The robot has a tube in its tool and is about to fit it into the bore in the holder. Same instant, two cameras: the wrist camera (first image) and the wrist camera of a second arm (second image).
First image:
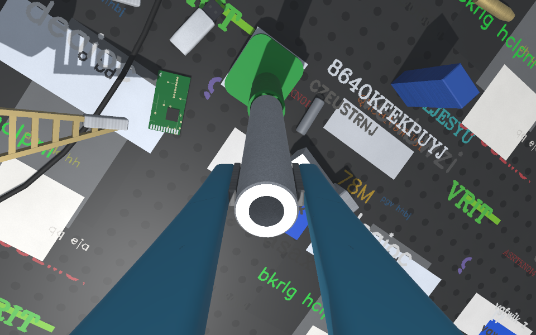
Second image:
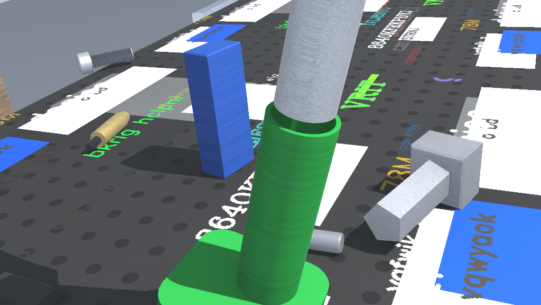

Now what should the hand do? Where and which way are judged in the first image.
It's lined up and straight, so push it straight in.

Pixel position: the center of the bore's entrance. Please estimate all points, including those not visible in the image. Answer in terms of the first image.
(266, 109)

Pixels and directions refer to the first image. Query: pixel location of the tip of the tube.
(266, 110)

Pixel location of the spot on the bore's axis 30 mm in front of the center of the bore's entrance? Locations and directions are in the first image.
(266, 124)

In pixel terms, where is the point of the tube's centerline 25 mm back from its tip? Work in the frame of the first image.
(266, 123)

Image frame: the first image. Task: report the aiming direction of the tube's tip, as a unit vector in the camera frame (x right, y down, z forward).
[0.00, -0.40, 0.92]

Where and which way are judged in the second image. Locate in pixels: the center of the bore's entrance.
(303, 116)

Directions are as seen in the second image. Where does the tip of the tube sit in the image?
(305, 106)

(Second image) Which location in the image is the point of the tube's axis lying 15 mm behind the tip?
(316, 57)

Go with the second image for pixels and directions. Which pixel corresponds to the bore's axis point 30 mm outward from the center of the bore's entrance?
(325, 14)

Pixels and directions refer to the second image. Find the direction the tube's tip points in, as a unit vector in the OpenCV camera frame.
[-0.16, 0.83, 0.54]

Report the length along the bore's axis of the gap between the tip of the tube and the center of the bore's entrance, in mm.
3.3 mm

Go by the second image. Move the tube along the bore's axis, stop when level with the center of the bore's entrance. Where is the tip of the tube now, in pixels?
(303, 116)

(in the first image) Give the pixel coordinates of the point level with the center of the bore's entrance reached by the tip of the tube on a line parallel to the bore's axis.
(266, 109)
